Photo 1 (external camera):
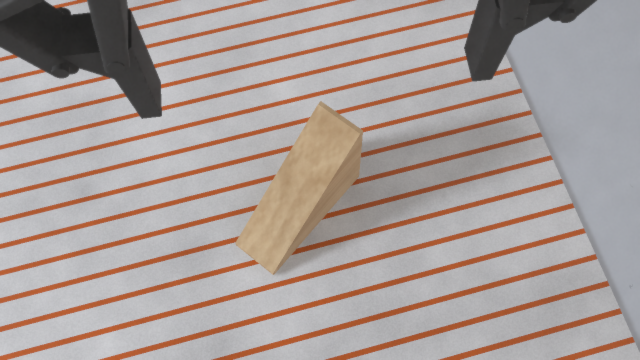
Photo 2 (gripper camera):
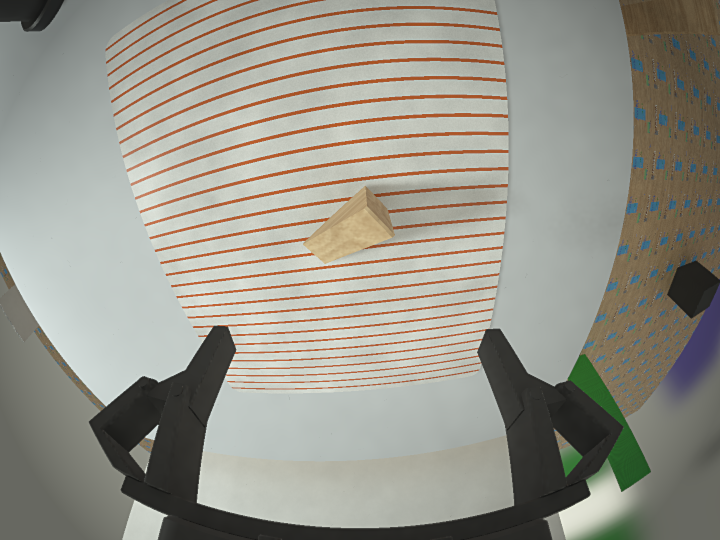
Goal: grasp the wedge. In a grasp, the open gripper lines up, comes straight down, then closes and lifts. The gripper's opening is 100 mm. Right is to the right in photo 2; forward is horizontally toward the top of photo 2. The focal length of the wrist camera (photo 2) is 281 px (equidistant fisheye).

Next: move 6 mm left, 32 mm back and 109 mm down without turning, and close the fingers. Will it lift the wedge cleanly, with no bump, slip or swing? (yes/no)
no

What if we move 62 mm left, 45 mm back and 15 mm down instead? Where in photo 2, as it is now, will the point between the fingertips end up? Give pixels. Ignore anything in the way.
[245, 377]

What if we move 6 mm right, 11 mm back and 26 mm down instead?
[370, 322]

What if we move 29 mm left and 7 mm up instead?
[279, 355]

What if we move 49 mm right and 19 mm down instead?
[466, 310]

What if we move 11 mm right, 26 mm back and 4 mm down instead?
[382, 378]

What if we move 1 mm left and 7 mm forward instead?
[353, 331]

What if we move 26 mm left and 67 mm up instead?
[251, 521]

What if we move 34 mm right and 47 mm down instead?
[422, 277]
